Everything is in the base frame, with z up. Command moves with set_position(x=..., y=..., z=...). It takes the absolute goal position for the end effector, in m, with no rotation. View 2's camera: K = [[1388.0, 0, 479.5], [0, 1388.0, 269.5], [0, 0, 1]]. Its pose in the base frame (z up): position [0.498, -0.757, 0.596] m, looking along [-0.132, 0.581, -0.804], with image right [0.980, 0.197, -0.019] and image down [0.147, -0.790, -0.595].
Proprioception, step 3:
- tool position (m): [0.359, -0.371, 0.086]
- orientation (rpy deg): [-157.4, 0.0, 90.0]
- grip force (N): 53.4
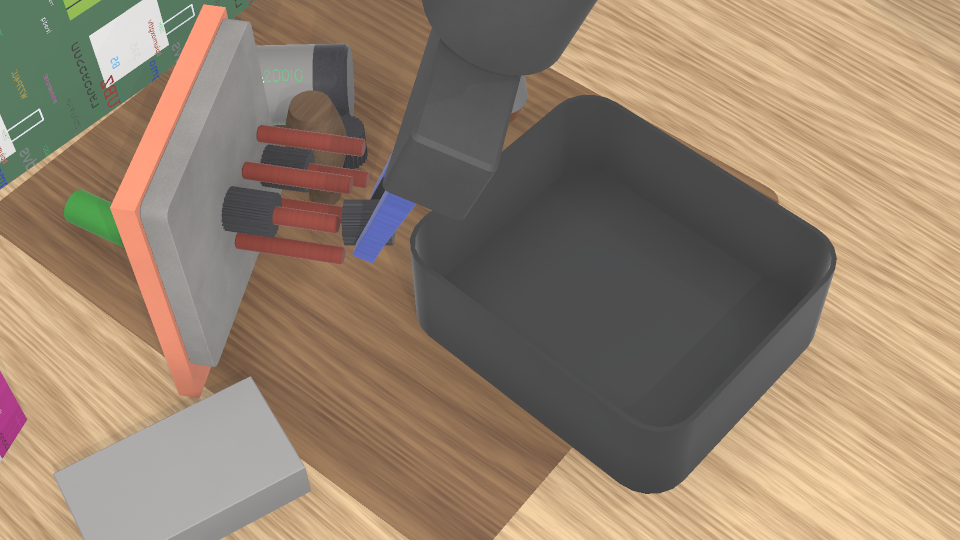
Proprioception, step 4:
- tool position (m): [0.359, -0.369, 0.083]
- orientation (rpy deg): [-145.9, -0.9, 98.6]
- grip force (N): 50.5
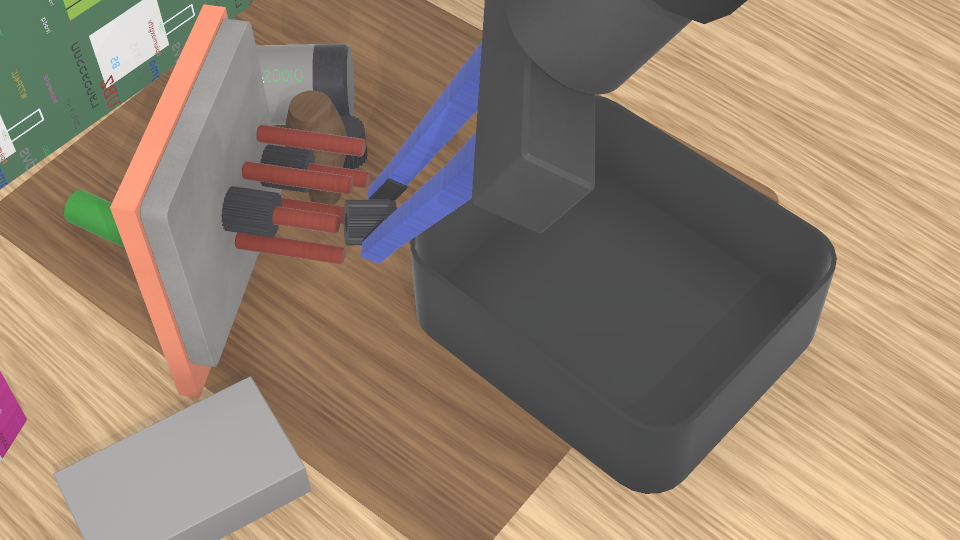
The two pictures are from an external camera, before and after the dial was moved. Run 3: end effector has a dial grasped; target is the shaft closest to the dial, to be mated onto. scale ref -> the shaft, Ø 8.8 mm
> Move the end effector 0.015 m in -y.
set_position(x=0.359, y=-0.384, z=0.083)
